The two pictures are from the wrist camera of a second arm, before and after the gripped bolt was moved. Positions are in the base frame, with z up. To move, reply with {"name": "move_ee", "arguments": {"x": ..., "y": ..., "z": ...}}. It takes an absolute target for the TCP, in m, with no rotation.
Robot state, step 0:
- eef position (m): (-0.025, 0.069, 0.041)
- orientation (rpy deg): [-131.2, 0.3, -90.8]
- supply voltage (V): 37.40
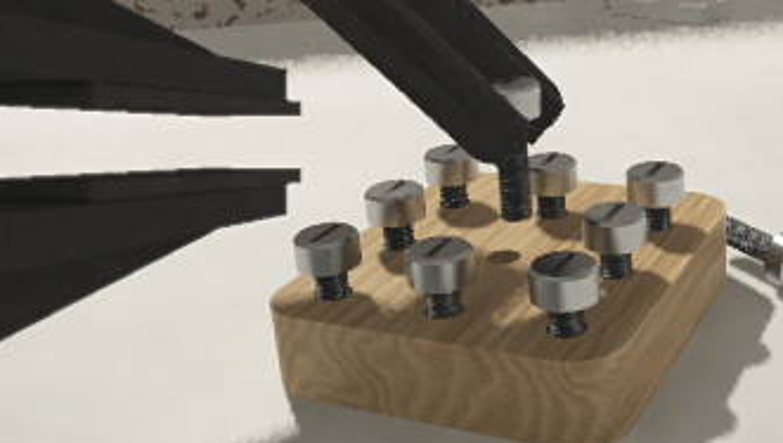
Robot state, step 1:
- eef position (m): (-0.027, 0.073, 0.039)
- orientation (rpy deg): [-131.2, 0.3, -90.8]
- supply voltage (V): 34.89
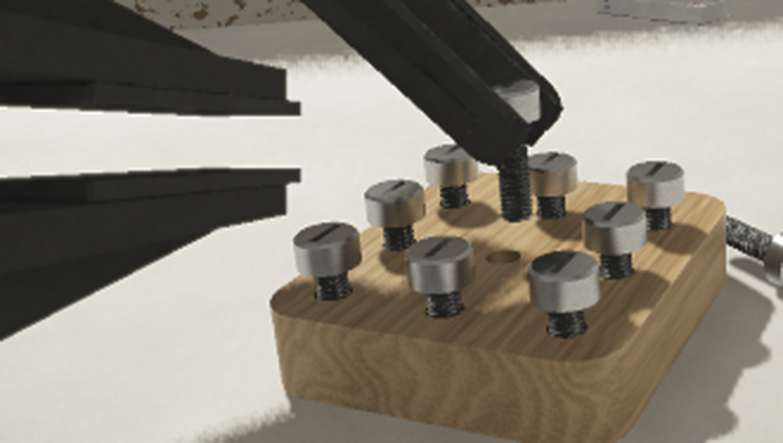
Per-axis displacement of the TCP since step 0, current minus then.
(-0.002, 0.004, -0.002)
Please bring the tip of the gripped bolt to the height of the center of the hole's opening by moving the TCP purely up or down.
{"name": "move_ee", "arguments": {"x": -0.027, "y": 0.073, "z": 0.031}}
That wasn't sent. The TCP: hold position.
{"name": "move_ee", "arguments": {"x": -0.027, "y": 0.073, "z": 0.039}}
